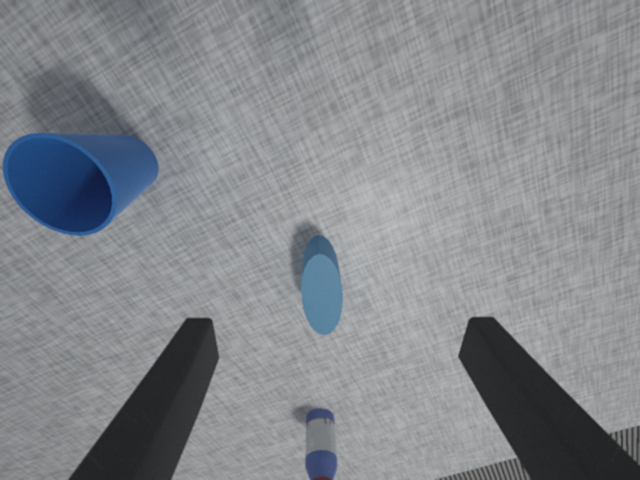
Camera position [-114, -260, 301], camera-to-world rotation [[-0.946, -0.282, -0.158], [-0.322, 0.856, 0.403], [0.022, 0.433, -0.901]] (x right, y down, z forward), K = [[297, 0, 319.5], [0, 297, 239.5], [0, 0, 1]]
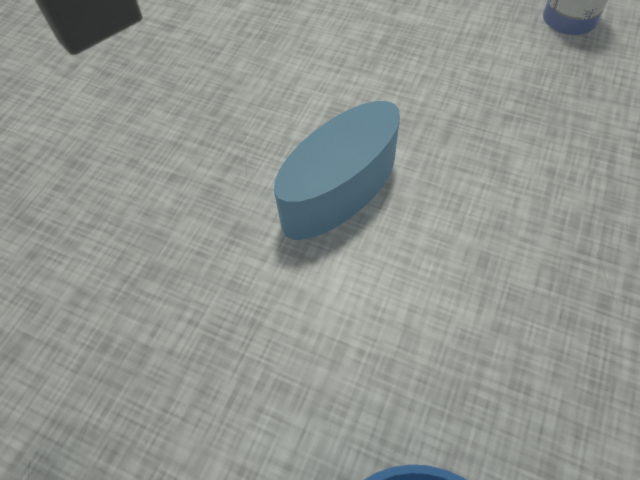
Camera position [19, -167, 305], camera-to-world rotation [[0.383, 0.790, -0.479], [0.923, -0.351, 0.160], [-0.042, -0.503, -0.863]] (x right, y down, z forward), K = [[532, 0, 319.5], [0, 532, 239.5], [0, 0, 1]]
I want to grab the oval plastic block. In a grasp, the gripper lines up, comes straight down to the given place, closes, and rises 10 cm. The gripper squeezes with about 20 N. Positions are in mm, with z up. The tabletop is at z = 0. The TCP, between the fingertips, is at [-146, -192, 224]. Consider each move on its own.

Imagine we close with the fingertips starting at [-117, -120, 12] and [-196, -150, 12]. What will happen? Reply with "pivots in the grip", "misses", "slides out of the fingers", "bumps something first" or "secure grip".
slides out of the fingers

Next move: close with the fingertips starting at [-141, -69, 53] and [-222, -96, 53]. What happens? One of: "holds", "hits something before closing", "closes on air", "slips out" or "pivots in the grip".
closes on air

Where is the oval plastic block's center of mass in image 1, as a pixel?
[321, 285]

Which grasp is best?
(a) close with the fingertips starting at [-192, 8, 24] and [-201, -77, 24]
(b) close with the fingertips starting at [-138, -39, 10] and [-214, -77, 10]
(b)

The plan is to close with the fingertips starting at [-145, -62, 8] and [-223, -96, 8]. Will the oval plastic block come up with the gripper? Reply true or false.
true

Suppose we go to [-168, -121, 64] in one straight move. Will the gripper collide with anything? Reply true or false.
false

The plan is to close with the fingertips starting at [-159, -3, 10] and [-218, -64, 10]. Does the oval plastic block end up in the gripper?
No

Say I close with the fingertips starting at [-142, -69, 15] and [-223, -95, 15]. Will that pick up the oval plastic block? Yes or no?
Yes

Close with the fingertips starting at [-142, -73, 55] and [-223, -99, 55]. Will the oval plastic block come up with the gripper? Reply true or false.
false

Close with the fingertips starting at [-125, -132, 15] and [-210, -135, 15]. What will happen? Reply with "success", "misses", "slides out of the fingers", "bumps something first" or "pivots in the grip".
slides out of the fingers

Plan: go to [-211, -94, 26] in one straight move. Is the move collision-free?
No.

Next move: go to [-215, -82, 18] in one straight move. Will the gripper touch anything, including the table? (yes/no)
yes

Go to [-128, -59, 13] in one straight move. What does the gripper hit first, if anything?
The oval plastic block

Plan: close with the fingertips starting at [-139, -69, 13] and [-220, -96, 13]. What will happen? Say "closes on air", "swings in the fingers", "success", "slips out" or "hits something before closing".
success
